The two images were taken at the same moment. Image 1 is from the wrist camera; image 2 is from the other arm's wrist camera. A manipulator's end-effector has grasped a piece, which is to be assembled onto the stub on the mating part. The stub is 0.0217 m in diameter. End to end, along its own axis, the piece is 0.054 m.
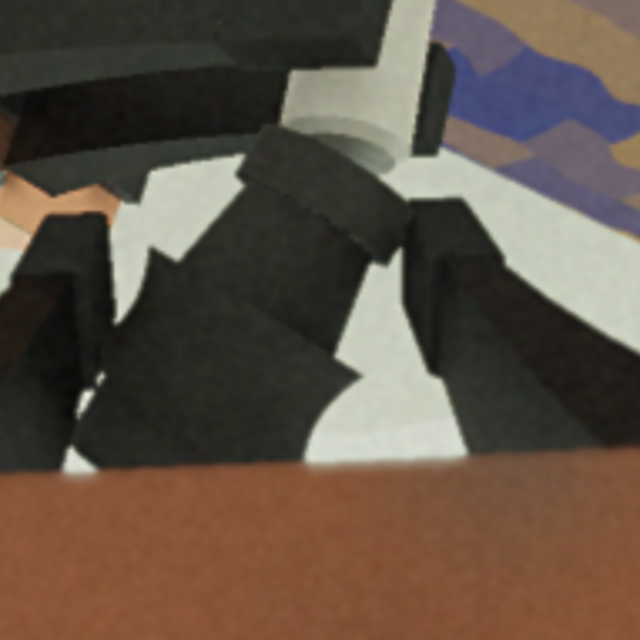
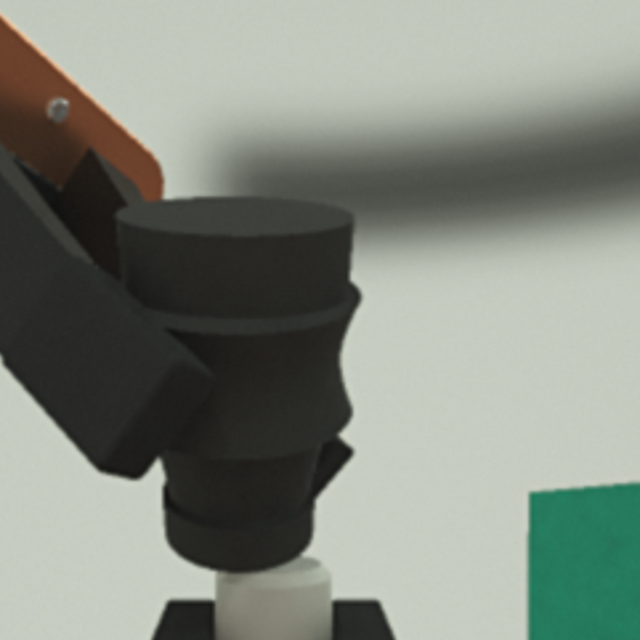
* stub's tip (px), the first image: [341, 156]
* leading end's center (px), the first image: [340, 171]
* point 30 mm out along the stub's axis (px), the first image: [308, 334]
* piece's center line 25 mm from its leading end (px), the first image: [256, 310]
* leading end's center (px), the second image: [239, 530]
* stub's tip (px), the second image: [273, 563]
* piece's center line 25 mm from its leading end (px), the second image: [238, 404]
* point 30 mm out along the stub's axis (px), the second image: [273, 395]
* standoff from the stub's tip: 5.5 mm
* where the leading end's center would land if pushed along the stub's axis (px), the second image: [239, 559]
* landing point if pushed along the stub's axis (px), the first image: [346, 139]
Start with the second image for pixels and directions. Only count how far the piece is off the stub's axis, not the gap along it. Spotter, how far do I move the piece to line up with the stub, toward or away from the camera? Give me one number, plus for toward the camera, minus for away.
+3.5 mm
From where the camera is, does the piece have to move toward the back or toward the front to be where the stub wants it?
front
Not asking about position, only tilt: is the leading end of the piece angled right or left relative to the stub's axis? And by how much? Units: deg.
0°
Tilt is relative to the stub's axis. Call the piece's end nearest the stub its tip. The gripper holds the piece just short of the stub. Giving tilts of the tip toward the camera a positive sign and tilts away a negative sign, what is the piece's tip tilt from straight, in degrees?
-23°
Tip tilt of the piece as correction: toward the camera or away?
As correction, the tip should be tilted 23° toward the camera.
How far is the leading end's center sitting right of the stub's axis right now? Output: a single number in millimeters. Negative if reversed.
-6.2
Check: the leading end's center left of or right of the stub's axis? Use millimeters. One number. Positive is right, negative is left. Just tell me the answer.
-6.2
